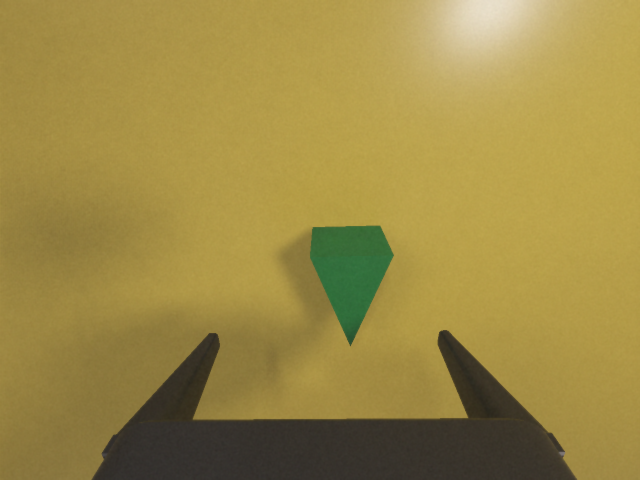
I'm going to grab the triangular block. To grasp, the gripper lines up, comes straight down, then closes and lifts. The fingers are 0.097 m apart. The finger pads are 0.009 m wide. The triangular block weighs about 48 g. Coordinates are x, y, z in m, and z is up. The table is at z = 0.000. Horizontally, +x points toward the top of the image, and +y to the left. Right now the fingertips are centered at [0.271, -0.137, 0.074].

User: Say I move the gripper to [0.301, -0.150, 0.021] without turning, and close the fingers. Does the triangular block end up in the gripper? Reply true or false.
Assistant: false

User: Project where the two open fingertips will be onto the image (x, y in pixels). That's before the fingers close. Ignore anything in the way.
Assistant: [264, 231] and [437, 228]
